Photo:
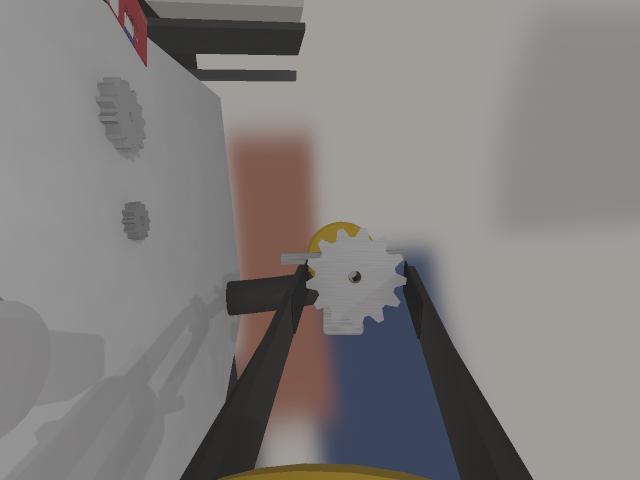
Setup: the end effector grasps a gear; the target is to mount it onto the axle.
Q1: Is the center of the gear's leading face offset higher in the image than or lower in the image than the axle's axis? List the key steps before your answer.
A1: Leading end at [354, 275], axle at [351, 272]
Gap along the axis ≈ 22.7 mm
Pushed straight on, it lands at [351, 270]
Its miss has a component of 2.1 px toward the top of the picture
Scale that way ≈ 1.53 px/mm
Offset = 2.1 / 1.53 = 1.4 mm
Answer: Higher

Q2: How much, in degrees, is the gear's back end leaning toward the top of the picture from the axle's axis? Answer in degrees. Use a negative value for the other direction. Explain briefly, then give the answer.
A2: Leading end at [354, 275]
10 mm back along its center line: [354, 276]
If it were straight, that would be at [356, 278]
The difference has a component of 1.2 px toward the top of the picture
At about 1.84 px/mm, that's 1.2 / 1.84 = 0.7 mm
Its back end leans asin(0.7 / 10) = 4° that way, so its leading end points toward the bottom of the picture
Answer: 4

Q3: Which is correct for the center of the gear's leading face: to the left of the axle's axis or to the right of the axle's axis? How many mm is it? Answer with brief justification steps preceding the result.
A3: Leading end at [354, 275], axle at [351, 272]
Gap along the axis ≈ 22.7 mm
Pushed straight on, it lands at [351, 270]
Its miss has a component of 0.0 px to the right
Scale that way ≈ 1.54 px/mm
Offset = 0.0 / 1.54 = 0.0 mm
Answer: 0.0 mm
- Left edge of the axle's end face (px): [346, 272]
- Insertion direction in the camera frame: [0.02, -0.02, 1.00]
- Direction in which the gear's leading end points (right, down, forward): [0.12, 0.04, 0.99]
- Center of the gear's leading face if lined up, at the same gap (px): [354, 277]
